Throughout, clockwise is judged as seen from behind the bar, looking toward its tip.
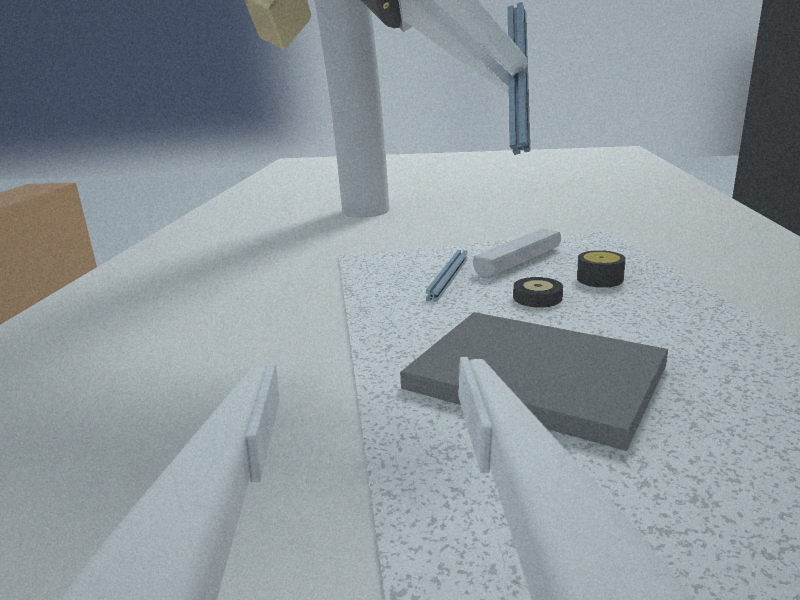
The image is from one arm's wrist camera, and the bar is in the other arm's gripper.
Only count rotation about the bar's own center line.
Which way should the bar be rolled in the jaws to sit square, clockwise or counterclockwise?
Counterclockwise

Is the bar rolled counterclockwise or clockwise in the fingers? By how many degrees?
Clockwise, 19°
